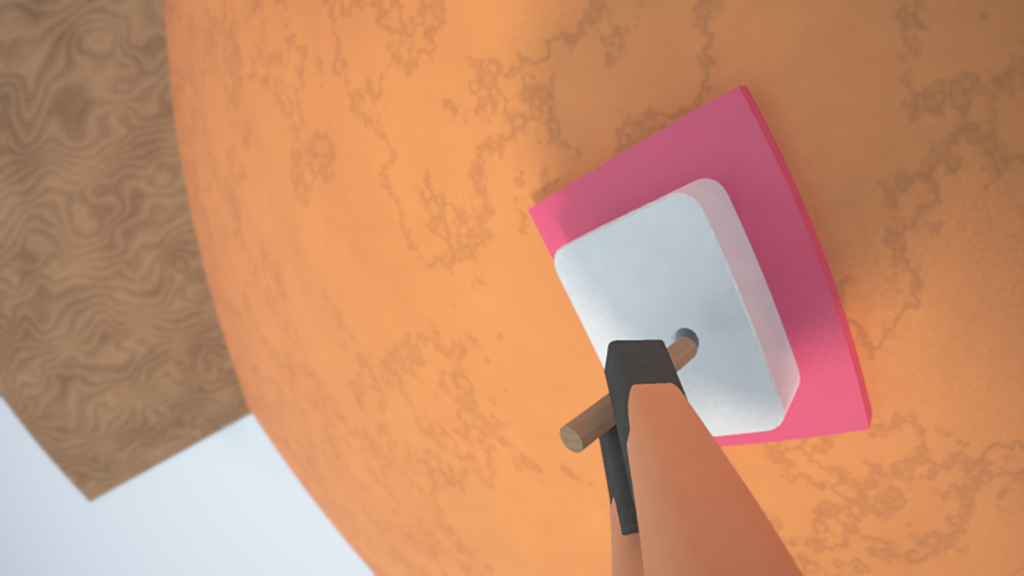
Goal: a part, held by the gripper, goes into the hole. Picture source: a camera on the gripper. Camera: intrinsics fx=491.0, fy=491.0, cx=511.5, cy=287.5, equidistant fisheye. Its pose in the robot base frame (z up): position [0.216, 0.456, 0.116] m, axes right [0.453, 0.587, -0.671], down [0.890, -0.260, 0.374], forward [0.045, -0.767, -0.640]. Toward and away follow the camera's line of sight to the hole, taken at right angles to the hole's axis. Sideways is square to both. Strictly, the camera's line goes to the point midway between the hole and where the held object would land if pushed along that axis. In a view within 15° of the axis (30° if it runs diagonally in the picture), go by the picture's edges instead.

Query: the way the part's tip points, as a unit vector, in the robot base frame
[0.06, 0.09, -0.99]

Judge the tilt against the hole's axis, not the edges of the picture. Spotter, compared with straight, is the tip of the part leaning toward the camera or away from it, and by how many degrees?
Toward the camera, 2.7°

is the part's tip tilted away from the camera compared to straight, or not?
no

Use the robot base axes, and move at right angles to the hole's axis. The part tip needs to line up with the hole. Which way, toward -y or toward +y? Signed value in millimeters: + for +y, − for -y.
-4

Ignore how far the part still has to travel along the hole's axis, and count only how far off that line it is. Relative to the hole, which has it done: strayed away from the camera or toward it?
toward

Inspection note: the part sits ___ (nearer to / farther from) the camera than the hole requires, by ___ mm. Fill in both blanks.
Nearer to, 4 mm

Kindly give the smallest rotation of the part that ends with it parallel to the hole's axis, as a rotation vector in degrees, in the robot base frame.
[-5, 4, 0]

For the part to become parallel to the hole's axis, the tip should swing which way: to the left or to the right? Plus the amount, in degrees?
5.5 degrees left

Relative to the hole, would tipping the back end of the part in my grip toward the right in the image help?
Yes

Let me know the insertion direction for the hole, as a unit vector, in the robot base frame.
[0.00, 0.00, -1.00]

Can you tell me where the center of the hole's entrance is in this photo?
(685, 341)

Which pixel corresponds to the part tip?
(686, 348)

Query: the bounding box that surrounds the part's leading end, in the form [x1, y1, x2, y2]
[675, 336, 696, 359]

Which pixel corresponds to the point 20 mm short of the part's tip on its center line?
(632, 392)

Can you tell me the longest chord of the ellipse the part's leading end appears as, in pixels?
24

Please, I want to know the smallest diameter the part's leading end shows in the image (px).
18

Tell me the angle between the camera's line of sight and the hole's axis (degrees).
37.9

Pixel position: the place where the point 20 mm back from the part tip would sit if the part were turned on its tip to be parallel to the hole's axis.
(641, 397)

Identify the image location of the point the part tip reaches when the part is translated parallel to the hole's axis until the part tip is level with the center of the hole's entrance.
(698, 333)

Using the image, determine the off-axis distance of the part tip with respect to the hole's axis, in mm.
4
